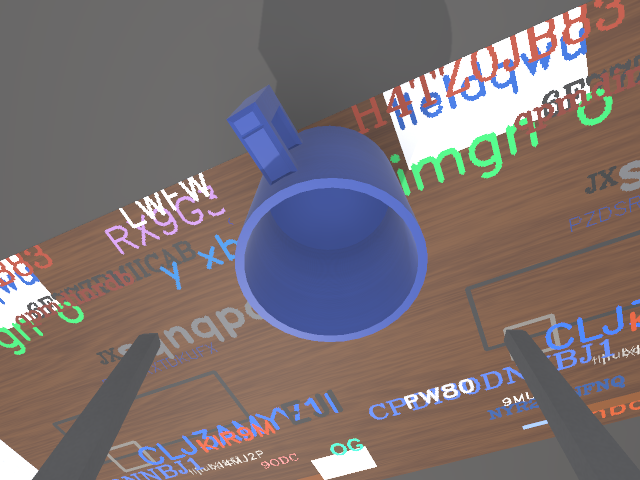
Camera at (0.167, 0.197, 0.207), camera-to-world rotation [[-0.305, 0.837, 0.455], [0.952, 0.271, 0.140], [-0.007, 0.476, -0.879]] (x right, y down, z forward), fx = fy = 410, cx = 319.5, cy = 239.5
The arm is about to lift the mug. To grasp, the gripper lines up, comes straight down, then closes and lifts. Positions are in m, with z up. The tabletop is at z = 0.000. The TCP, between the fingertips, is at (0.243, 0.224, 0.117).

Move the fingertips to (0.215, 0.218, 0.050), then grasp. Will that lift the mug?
Yes

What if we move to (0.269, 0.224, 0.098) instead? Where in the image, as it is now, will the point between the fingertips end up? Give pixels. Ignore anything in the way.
(307, 354)

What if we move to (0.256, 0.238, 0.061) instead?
(351, 276)

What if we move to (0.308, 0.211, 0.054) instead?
(259, 339)

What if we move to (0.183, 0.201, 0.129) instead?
(315, 118)

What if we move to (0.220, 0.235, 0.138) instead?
(413, 338)

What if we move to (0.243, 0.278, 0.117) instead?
(499, 380)

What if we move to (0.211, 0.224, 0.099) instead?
(364, 214)
